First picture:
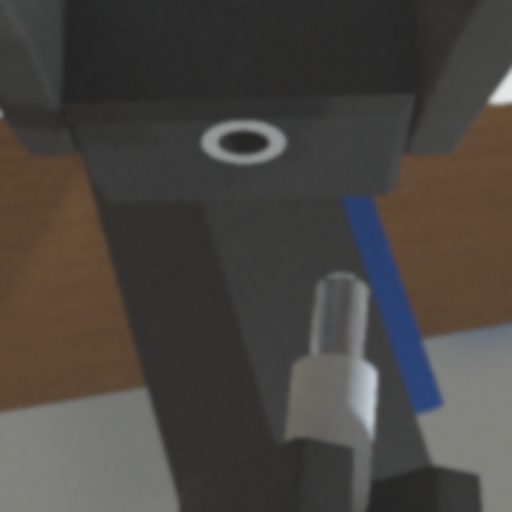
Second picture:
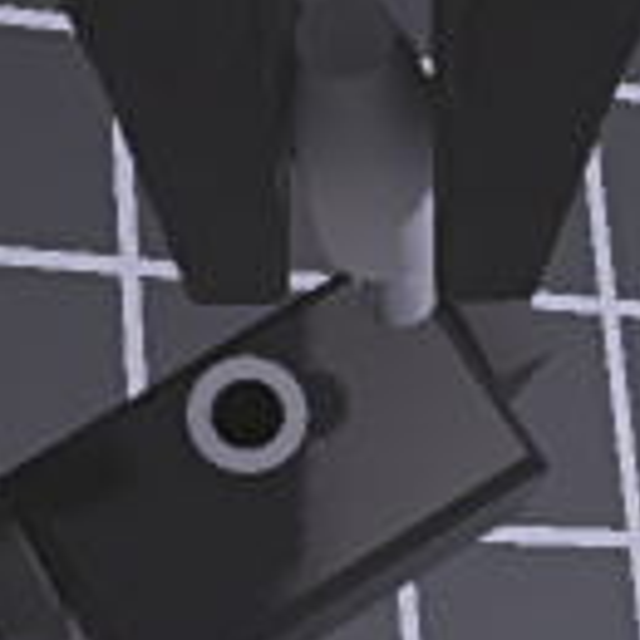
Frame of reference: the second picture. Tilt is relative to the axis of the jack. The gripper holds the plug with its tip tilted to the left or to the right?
The tip is tilted to the right.
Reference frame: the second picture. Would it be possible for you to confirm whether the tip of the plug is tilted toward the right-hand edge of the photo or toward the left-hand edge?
It is tilted toward the right-hand edge.
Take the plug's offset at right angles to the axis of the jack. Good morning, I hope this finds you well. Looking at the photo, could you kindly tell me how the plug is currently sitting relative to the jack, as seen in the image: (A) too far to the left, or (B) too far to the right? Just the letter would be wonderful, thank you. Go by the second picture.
B
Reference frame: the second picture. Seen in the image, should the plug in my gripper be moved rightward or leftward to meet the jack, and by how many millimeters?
Leftward, 10 mm
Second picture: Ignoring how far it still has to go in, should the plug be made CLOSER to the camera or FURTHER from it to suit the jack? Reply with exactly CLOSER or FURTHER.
CLOSER
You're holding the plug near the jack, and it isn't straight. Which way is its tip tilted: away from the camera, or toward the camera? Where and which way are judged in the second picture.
toward
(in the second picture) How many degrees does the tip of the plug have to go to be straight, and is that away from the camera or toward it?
4°, away from the camera
